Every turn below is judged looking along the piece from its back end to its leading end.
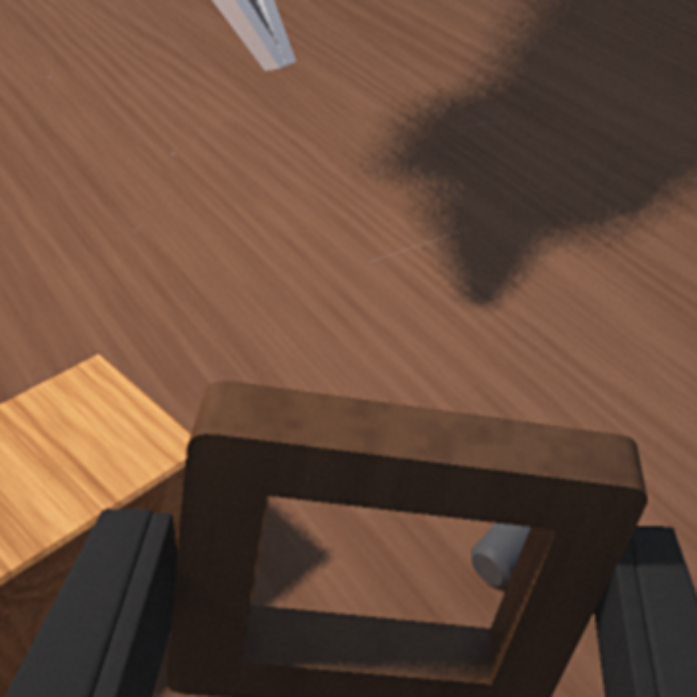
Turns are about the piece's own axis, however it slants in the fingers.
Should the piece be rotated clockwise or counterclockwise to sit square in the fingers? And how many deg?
7.6° counterclockwise
